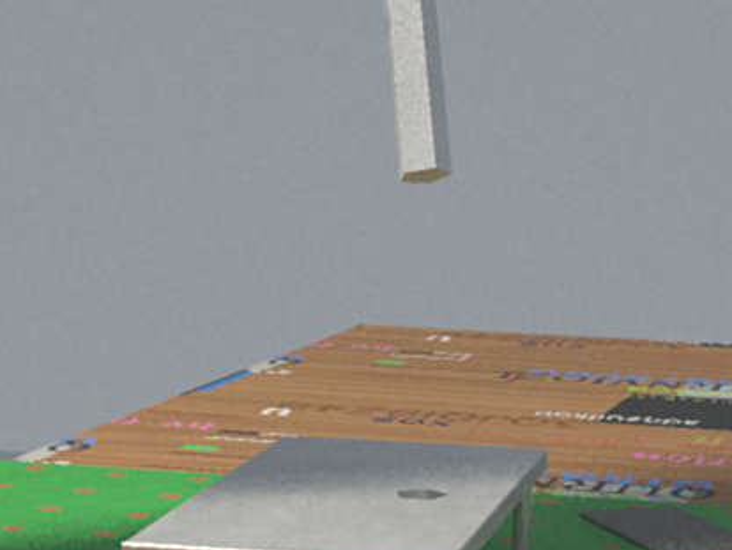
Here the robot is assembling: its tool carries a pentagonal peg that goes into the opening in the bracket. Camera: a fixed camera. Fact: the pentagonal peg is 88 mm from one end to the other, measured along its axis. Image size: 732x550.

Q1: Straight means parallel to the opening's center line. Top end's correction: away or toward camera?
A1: toward

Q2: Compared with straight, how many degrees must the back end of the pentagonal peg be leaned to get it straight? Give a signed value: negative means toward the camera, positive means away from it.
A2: -20°

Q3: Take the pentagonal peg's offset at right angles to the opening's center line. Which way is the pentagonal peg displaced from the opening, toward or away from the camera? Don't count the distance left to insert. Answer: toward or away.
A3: away

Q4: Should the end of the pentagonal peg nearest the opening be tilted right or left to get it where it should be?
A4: left

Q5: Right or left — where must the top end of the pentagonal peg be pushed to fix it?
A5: It must be pushed to the right.
